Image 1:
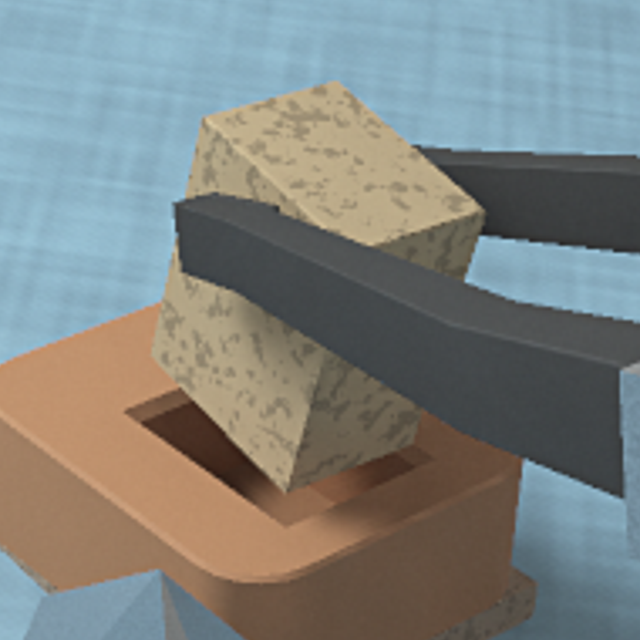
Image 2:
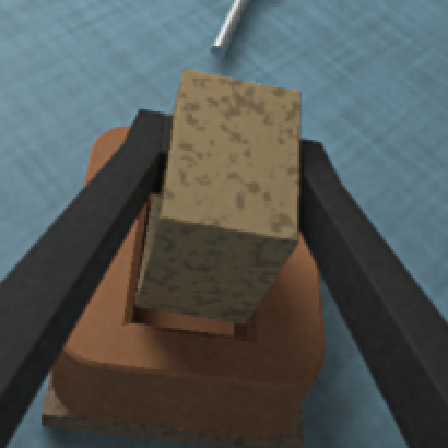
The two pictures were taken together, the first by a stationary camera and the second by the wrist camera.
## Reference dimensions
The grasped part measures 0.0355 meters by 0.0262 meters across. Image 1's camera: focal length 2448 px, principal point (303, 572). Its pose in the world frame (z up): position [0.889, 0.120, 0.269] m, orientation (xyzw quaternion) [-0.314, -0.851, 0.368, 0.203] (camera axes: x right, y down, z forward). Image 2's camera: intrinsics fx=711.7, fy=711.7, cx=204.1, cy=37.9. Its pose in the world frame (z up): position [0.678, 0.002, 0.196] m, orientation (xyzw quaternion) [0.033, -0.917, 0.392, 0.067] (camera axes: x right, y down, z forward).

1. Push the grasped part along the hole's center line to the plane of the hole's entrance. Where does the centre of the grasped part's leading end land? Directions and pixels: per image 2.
(193, 260)

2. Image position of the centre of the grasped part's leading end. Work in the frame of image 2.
(197, 244)

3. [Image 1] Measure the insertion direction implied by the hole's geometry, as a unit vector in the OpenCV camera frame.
[-0.05, 0.80, 0.59]

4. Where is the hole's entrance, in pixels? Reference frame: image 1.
(277, 434)

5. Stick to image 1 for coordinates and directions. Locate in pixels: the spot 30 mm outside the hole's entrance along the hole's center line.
(286, 271)

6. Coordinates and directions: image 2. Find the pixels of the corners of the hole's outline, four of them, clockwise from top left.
(148, 195), (247, 208), (248, 333), (132, 318)

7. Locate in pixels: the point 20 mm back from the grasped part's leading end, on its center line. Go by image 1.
(306, 304)

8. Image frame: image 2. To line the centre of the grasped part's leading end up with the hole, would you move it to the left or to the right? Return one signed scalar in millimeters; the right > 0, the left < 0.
0

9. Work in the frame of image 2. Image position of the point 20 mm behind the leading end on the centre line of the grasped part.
(212, 208)

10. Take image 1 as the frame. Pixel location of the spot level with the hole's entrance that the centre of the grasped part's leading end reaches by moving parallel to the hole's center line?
(278, 436)

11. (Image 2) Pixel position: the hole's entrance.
(194, 258)

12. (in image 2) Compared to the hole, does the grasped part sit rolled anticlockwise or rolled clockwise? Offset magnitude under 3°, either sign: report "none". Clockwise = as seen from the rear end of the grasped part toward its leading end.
none

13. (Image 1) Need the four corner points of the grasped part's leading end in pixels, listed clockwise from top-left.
(149, 357), (276, 314), (411, 446), (284, 495)

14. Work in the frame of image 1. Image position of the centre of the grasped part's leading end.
(280, 401)

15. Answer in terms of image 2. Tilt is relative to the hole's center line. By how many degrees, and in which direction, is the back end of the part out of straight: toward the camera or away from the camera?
11°, toward the camera

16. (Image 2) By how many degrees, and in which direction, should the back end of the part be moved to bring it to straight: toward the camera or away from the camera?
11°, away from the camera
